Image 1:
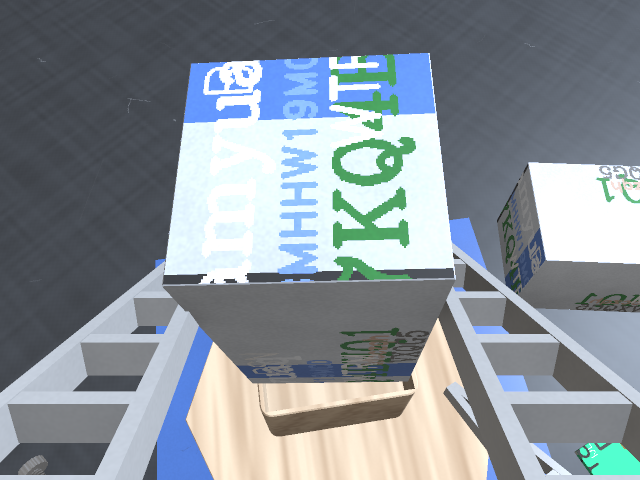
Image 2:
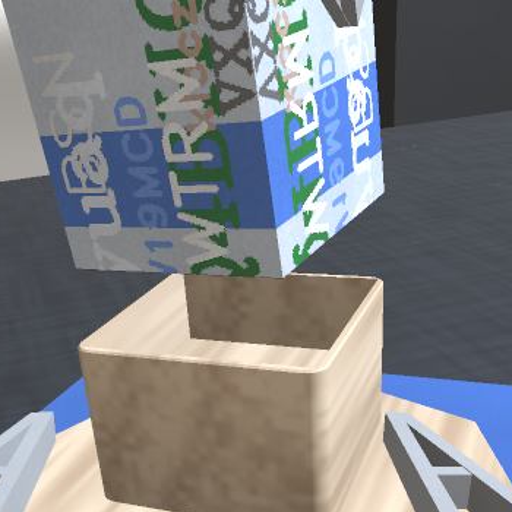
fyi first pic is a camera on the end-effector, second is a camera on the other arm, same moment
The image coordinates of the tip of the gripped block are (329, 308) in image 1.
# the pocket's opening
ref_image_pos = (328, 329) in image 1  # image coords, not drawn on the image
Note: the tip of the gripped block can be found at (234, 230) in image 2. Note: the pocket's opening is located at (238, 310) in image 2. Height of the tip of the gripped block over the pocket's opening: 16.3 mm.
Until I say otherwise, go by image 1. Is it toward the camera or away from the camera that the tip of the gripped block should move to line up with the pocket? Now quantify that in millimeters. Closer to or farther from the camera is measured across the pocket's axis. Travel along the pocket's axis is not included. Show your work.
Image 1: leading end at (329, 308), pocket at (328, 329)
Image 2: leading end at (234, 230), pocket at (238, 310)
Let g be the gap along the axis, d the offset away from image 1's camera, and s the offset to the right in image 1
s ≈ -0.1 mm
In image 1 it looks 6.2 mm out along the axis: 0.34 g + 0.94 d = 6.2
In image 2 it looks 15.5 mm out along the axis: 0.94 g + 0.29 d - 0.2 s = 15.5
Solving: g = 16.2 mm, d = 0.7 mm
Answer: toward, 0.7 mm
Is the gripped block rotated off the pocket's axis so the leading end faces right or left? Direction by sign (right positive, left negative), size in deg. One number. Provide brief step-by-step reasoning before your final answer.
Leading end at (329, 308)
50 mm back along its center line: (319, 238)
If it were straight, that would be at (332, 223)
The difference has a component of 12.6 px left
At about 4.49 px/mm, that's 12.6 / 4.49 = 2.8 mm
Its tail end leans asin(2.8 / 50) = 3° that way, so its leading end points right
Answer: 3
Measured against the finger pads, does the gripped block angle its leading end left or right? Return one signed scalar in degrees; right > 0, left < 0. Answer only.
3
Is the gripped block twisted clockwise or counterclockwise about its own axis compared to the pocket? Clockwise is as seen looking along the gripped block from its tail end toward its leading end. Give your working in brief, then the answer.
Across its leading end, its midline runs from (256, 309) to (402, 306)
Matched to the pocket, that would run from (256, 320) to (400, 296)
So it's rolled about 9° clockwise
Answer: clockwise
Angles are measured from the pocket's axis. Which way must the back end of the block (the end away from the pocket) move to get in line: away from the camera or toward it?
Away from the camera
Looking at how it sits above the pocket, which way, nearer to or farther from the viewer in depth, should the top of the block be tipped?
Away from the viewer
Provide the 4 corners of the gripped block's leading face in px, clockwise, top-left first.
(259, 243), (397, 240), (407, 381), (252, 383)
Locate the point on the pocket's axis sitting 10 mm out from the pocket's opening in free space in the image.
(329, 318)
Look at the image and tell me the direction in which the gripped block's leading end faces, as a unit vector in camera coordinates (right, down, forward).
[0.06, 0.42, 0.90]
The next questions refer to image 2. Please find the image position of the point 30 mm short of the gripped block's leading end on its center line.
(206, 64)
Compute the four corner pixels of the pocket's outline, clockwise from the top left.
(81, 346), (182, 269), (378, 278), (316, 368)
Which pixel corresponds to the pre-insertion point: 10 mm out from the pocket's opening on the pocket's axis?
(235, 263)
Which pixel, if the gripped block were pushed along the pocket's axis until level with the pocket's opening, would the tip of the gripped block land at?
(239, 309)
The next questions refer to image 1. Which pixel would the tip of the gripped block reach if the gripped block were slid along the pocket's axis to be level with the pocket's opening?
(328, 327)
